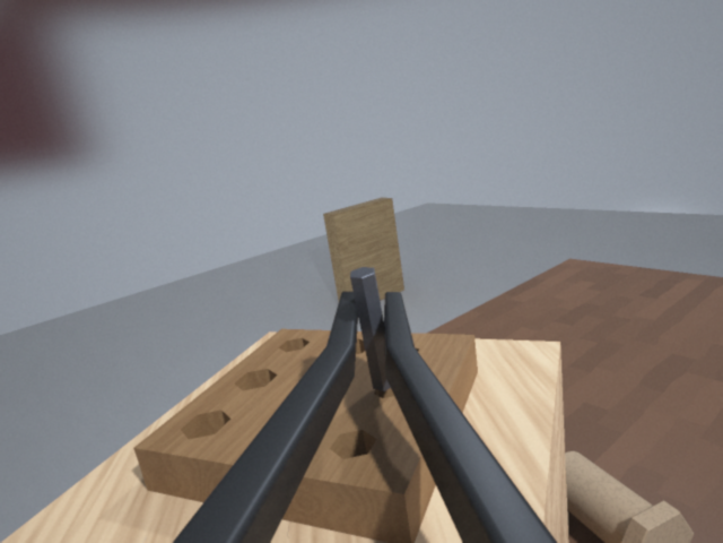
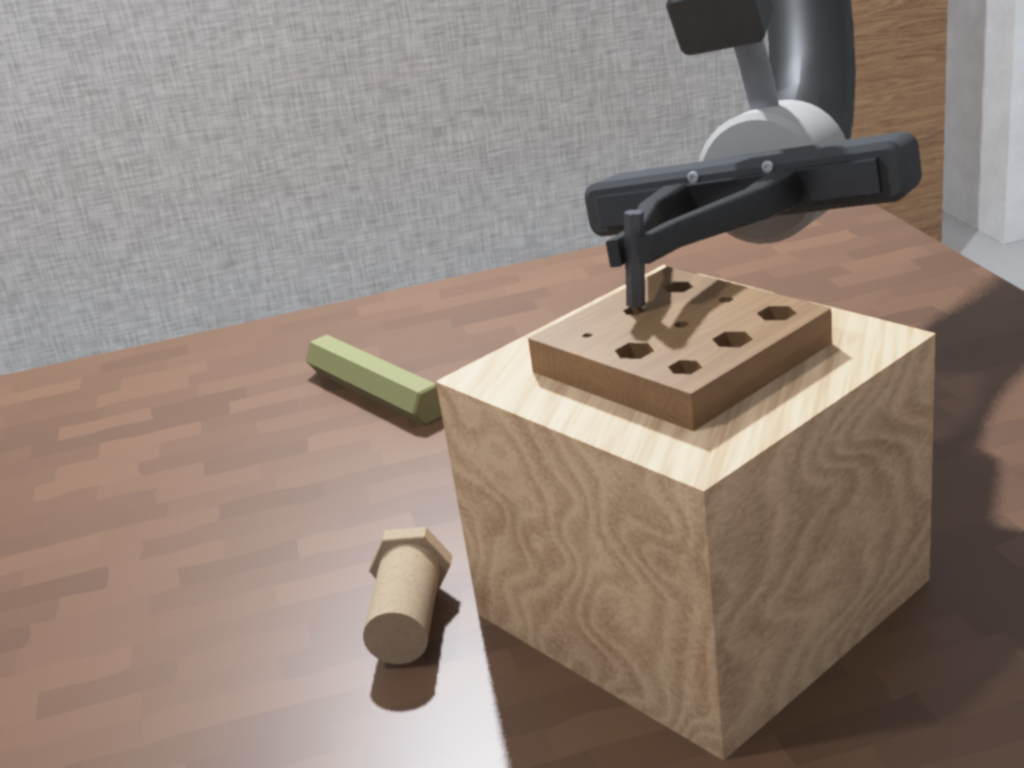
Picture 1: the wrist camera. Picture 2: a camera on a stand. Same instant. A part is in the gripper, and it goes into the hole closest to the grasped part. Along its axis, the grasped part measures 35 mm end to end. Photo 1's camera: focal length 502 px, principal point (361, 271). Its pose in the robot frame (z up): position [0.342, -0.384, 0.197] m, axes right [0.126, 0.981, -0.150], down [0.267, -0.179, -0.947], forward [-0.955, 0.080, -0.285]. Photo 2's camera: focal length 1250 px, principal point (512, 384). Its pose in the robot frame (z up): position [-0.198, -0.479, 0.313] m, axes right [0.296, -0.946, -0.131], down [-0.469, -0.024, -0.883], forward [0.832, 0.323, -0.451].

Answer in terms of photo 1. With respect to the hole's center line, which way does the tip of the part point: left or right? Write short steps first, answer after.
Tip at (383, 384)
30 mm back along its center line: (365, 290)
If it were straight, that would be at (368, 285)
The difference has a component of 3.5 px left
At about 3.76 px/mm, that's 3.5 / 3.76 = 0.9 mm
Its rear end leans asin(0.9 / 30) = 2° that way, so its tip points right
So: right
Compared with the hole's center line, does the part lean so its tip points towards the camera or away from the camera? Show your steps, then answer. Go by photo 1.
If it were straight, the part would be seen about 61° from end-on
It's seen about 54° from end-on
Its rear end leans 61 - 54 = 7° towards the camera, so its tip points away from the camera
So: away
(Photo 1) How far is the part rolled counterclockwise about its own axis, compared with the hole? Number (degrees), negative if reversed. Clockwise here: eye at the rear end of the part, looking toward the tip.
21
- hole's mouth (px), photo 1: (387, 390)
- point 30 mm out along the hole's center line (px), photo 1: (372, 292)
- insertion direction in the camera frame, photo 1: [0.15, 0.95, 0.28]
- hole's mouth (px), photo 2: (634, 310)
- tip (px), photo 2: (636, 305)
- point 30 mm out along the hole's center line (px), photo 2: (626, 234)
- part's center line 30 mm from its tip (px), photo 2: (634, 226)
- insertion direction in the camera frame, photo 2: [0.13, 0.88, 0.45]
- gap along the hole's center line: 2.1 mm
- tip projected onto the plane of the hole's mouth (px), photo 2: (636, 310)
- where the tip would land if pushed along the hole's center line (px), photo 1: (384, 390)
